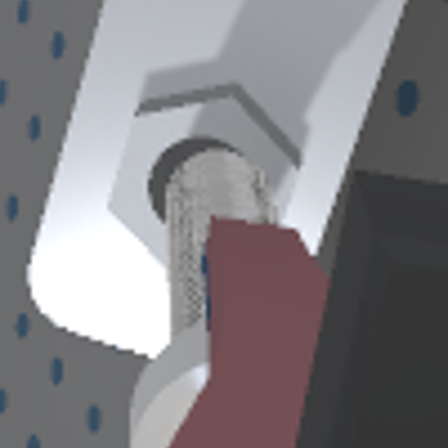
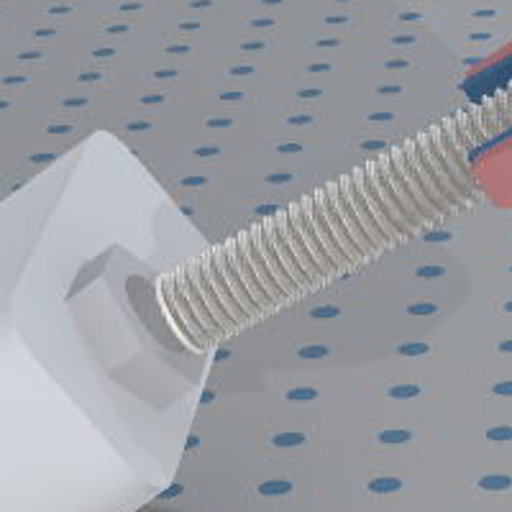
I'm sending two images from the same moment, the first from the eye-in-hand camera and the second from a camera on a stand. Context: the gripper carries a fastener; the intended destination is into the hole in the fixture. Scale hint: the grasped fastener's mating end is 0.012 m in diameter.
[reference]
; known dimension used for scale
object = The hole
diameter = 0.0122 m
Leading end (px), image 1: x=217, y=199
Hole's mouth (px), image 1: x=202, y=189
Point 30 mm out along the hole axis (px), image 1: x=172, y=284
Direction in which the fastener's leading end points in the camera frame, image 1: [-0.04, -0.43, 0.90]
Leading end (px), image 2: x=177, y=316
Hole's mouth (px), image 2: x=156, y=313
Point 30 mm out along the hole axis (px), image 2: x=335, y=185
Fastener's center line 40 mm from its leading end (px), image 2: x=441, y=171
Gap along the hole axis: 2.0 mm
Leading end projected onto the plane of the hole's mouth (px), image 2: x=166, y=324
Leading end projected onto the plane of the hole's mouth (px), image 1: x=219, y=193
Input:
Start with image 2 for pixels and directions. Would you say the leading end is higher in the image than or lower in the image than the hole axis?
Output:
Lower
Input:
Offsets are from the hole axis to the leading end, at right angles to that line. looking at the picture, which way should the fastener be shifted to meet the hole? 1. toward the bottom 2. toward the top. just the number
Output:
2
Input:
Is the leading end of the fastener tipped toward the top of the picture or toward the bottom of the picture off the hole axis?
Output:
Up
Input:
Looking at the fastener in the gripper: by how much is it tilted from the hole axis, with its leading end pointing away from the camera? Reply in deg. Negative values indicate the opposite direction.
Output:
-3.1
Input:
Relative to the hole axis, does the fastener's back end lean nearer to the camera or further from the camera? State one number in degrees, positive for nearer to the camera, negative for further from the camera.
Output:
-3.1
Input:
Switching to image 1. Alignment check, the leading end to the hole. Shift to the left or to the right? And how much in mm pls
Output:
Left, 1.9 mm
